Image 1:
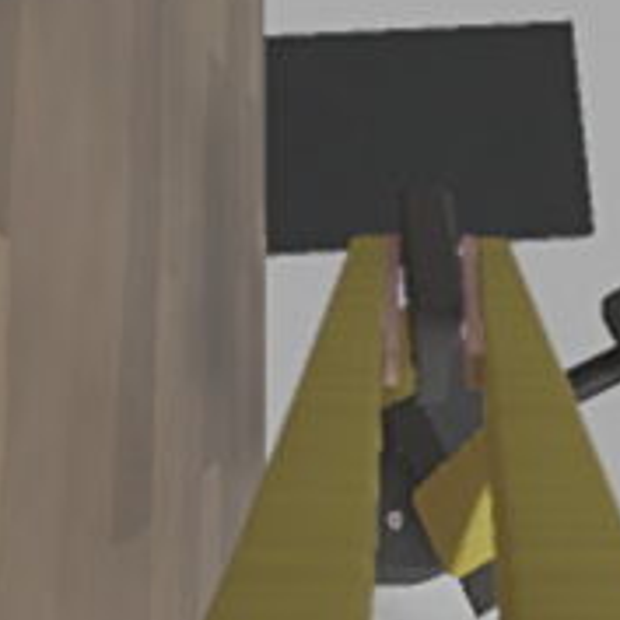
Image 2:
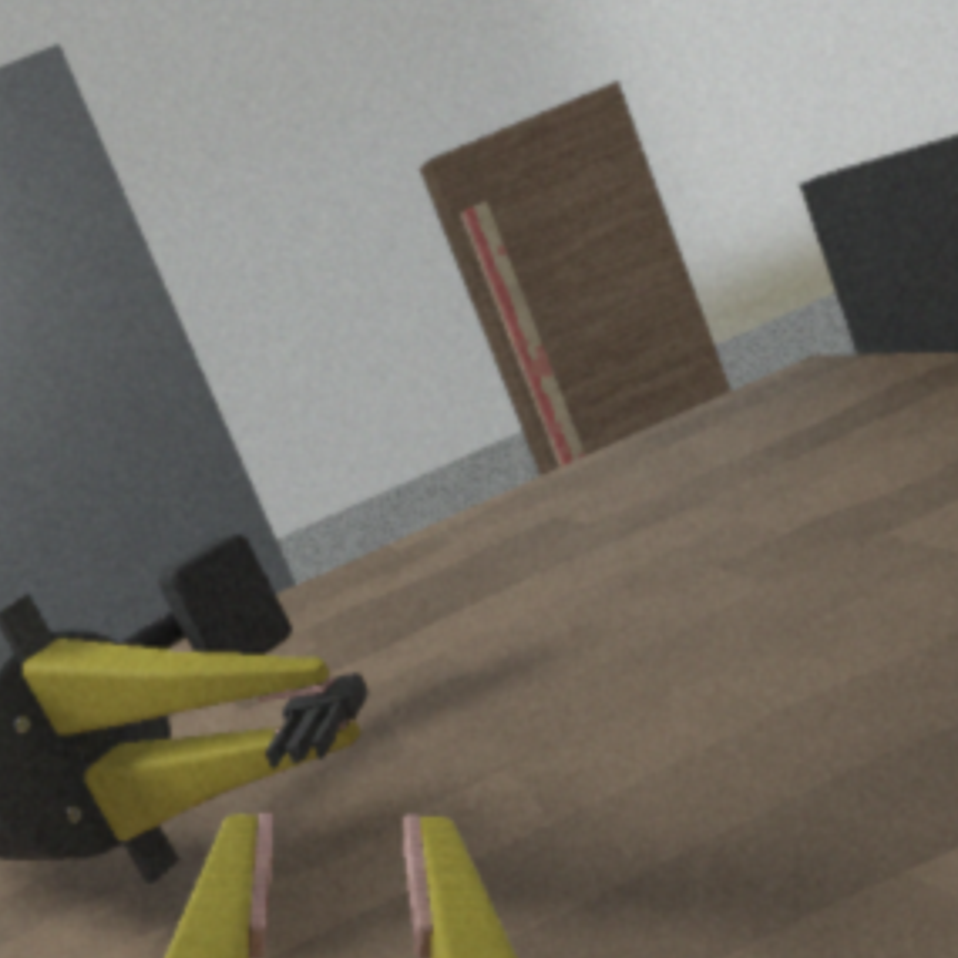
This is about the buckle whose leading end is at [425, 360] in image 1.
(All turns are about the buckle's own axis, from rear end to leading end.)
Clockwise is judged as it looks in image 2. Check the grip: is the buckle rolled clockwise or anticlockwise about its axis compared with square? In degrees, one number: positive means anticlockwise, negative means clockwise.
-7
